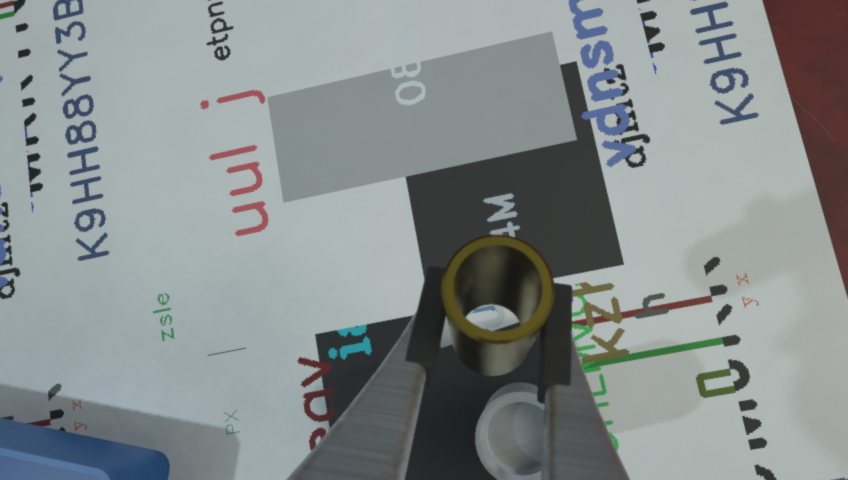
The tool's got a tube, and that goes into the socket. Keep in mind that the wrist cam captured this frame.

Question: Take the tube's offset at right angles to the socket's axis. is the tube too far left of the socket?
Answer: yes

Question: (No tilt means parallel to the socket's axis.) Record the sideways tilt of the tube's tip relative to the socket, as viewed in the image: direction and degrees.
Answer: Left, 4°

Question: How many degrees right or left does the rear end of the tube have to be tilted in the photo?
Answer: 4° left.

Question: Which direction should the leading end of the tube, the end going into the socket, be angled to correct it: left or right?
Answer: right

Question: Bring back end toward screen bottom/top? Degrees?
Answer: Toward screen bottom, 9°

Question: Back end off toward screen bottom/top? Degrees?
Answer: Toward screen top, 9°

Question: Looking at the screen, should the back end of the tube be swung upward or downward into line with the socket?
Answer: downward

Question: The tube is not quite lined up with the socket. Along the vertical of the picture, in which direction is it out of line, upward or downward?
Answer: Upward
